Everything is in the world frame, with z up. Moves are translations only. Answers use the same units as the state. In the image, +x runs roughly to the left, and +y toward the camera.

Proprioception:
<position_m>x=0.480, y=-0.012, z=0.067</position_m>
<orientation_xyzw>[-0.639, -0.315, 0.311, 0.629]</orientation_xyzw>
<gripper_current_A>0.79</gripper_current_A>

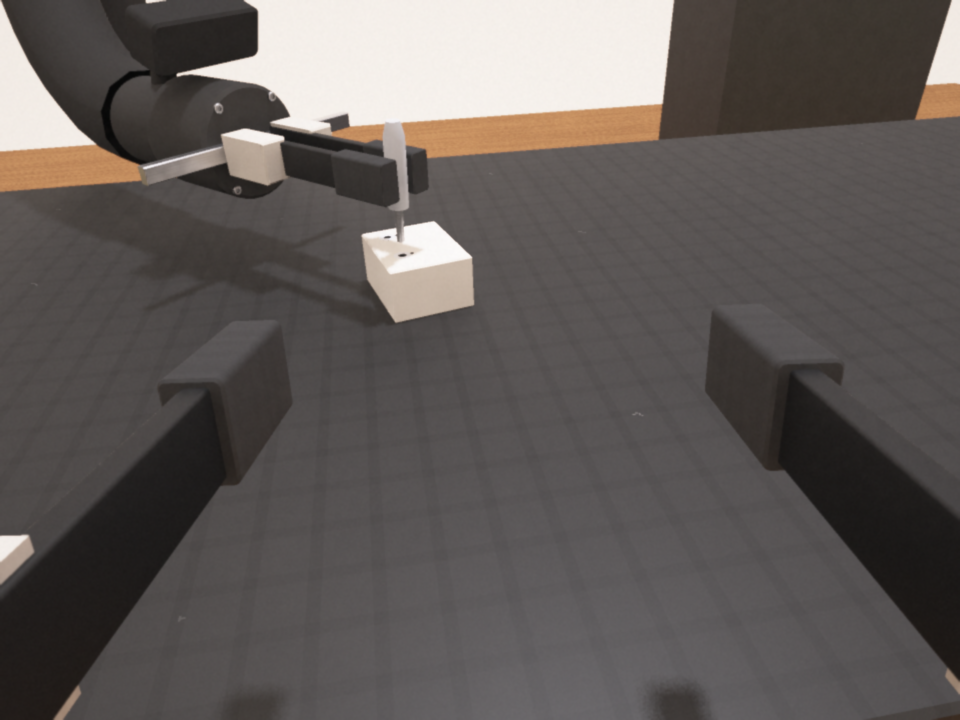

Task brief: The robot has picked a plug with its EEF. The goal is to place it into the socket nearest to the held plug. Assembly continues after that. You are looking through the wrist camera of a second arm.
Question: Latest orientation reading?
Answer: [-0.639, -0.315, 0.311, 0.629]
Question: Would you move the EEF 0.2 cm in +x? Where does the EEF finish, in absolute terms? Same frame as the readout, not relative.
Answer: x=0.482, y=-0.012, z=0.067
